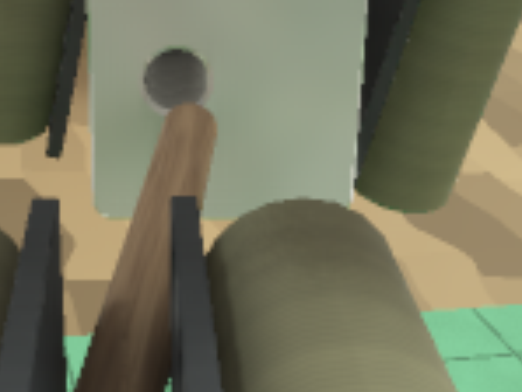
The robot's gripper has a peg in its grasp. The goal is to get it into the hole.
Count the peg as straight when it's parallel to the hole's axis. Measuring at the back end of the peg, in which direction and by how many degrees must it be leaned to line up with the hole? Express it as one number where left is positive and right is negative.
-8°
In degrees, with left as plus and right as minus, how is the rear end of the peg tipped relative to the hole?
+8°
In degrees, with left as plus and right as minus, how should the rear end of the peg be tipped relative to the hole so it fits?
-8°
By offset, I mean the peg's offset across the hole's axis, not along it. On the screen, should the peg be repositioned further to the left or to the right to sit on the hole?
It should be repositioned further to the left.
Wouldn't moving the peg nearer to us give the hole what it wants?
Yes
